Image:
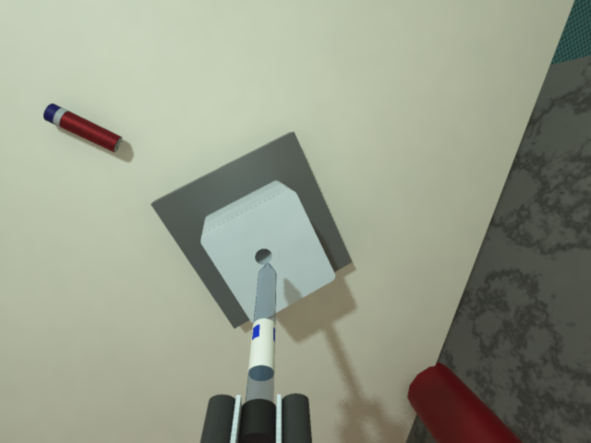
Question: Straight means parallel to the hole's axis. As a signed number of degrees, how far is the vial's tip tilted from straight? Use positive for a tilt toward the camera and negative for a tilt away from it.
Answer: +11°
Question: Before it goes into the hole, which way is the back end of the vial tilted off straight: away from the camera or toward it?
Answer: The back end is tilted 11° away from the camera.
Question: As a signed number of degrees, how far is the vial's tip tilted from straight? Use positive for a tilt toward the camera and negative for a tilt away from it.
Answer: +11°
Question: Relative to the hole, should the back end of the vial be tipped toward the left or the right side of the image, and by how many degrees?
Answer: Toward the right side, 15 degrees
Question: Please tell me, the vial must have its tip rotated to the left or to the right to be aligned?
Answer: To the left.
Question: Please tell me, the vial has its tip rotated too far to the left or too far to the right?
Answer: Too far to the right.
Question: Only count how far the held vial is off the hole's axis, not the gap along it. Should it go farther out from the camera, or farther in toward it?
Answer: Farther out from the camera, 3 mm.
